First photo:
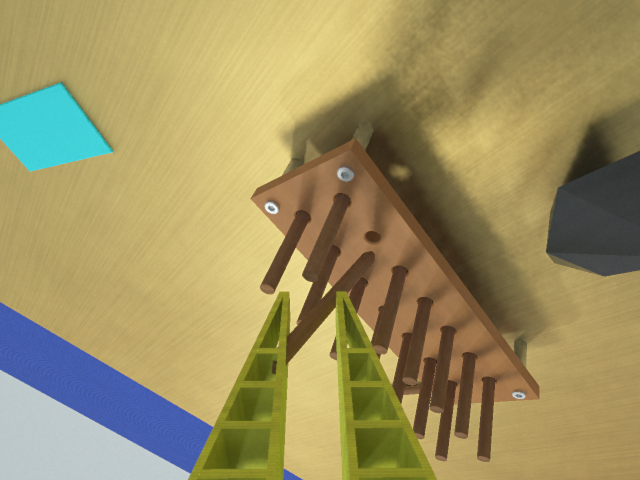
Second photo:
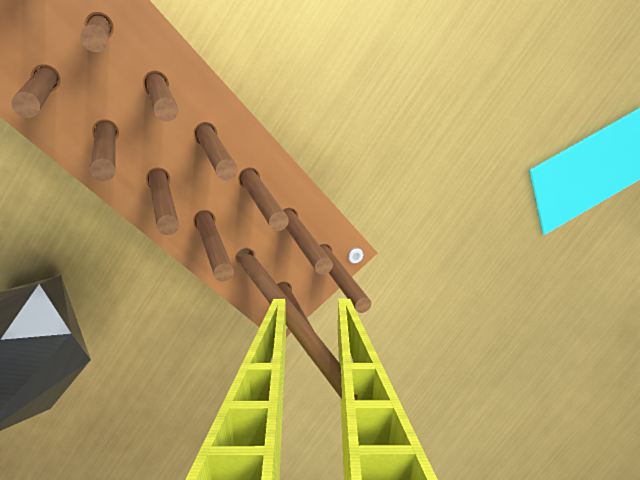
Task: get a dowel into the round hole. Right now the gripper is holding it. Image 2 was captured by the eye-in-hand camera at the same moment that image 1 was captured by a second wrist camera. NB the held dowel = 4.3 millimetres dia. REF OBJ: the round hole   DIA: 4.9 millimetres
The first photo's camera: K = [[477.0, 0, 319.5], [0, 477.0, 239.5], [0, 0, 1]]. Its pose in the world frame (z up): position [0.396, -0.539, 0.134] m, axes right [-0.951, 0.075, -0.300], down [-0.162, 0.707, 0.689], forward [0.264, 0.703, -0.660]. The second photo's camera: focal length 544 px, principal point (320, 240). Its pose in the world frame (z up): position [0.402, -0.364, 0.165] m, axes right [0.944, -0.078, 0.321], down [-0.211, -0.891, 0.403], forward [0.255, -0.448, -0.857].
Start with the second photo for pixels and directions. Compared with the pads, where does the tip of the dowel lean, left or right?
Left

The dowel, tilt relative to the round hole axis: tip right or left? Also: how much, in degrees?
8.7 deg left

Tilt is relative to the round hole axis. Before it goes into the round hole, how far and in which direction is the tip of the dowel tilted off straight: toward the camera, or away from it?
15.9° toward the camera

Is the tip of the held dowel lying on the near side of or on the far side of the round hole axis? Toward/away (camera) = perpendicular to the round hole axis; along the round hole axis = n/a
Near side

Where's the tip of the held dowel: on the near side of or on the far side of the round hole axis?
Near side
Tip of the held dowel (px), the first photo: (371, 254)
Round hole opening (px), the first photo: (372, 237)
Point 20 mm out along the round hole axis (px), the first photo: (356, 286)
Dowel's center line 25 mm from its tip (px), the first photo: (331, 299)
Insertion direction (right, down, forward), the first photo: [0.30, -0.69, 0.66]
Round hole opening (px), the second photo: (245, 257)
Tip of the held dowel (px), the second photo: (244, 257)
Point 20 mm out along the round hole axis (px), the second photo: (262, 292)
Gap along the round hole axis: 5 mm
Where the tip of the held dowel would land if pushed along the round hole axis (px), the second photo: (241, 249)
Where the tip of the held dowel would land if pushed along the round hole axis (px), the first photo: (375, 243)
